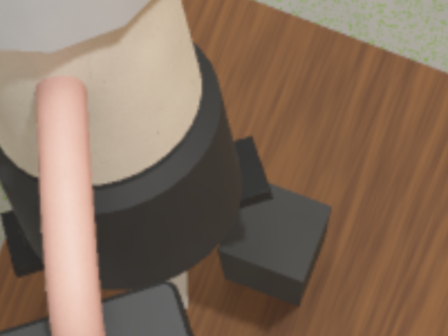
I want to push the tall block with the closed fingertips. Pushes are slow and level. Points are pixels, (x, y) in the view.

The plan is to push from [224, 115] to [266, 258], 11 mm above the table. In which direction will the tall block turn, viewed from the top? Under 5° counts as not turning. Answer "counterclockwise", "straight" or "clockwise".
counterclockwise
